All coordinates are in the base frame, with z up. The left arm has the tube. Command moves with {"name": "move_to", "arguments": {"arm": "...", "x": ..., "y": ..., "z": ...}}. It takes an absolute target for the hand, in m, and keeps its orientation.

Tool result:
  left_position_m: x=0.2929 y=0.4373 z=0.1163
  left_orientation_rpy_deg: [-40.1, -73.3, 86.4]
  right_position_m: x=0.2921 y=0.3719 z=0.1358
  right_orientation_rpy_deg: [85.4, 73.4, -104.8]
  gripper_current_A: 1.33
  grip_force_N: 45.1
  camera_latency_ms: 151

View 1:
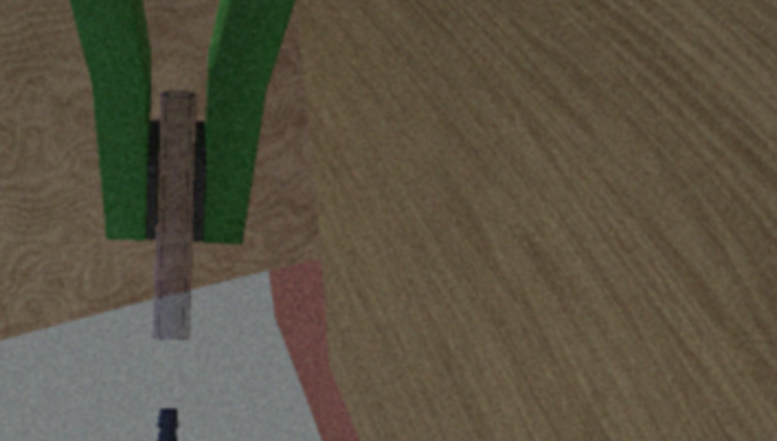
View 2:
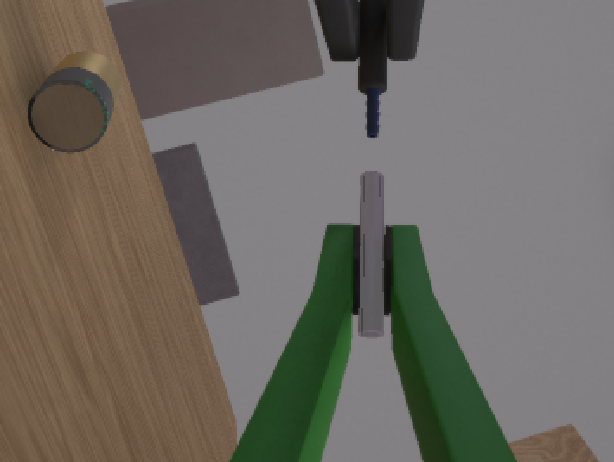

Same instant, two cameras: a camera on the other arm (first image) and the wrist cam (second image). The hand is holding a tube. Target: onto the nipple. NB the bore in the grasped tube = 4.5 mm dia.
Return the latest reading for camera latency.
151 ms
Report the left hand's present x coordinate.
0.2929 m
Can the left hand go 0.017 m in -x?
{"name": "move_to", "arguments": {"arm": "left", "x": 0.2759, "y": 0.4373, "z": 0.1163}}
